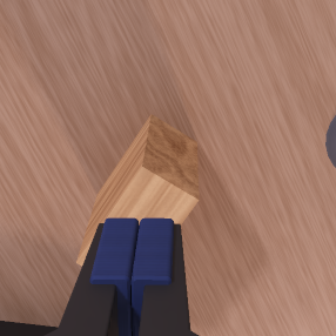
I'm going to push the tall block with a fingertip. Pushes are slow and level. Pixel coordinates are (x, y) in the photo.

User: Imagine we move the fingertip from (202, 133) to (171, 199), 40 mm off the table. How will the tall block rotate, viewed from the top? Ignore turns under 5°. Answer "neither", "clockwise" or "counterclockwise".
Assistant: clockwise

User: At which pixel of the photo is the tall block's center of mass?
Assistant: (141, 197)

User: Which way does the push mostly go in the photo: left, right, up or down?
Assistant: down
